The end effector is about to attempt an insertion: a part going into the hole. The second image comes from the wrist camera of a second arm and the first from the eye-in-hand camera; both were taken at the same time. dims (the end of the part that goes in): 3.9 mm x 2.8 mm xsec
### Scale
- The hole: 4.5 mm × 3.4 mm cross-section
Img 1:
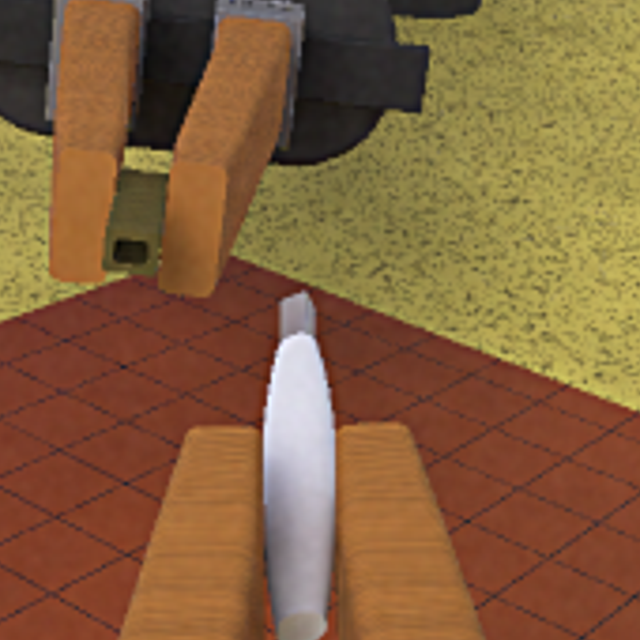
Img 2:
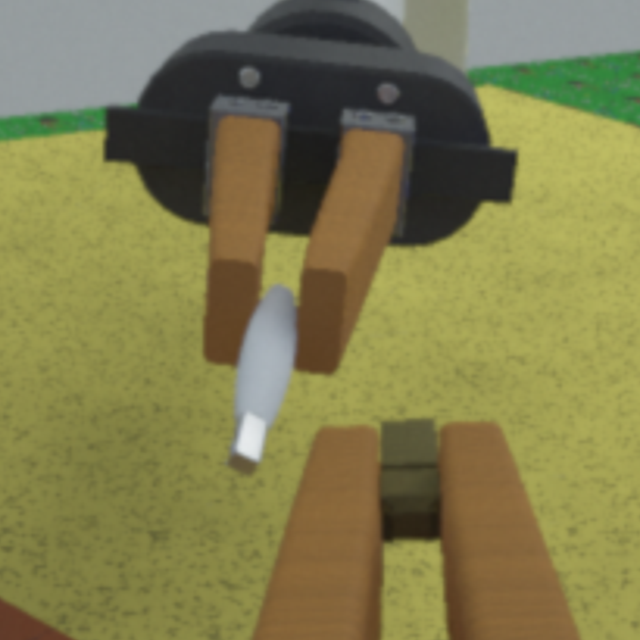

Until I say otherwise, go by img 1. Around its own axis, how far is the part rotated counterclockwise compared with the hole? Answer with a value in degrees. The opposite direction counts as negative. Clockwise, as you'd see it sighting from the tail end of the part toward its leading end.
31

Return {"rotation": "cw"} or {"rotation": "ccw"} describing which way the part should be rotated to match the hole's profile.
{"rotation": "cw"}

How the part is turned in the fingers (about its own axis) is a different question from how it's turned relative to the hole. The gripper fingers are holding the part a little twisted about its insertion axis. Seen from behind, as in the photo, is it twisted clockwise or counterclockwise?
Counterclockwise

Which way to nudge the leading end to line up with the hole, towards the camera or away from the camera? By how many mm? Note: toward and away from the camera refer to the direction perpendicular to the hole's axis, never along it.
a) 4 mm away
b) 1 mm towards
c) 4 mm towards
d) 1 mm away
c

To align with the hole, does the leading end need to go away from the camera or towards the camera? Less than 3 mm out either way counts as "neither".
towards

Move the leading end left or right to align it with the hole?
left
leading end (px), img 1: [296, 304]
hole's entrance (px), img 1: [130, 252]
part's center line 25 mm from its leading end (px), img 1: [297, 393]
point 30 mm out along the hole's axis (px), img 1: [109, 355]
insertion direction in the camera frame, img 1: [-0.03, -0.40, 0.92]
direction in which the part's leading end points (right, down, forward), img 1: [-0.03, -0.40, 0.92]
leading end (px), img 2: [243, 463]
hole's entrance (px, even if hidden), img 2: [408, 440]
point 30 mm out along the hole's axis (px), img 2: [406, 359]
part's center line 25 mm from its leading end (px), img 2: [259, 393]
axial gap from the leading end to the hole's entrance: 2 mm
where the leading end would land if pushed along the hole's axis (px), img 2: [241, 471]
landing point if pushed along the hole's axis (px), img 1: [296, 297]
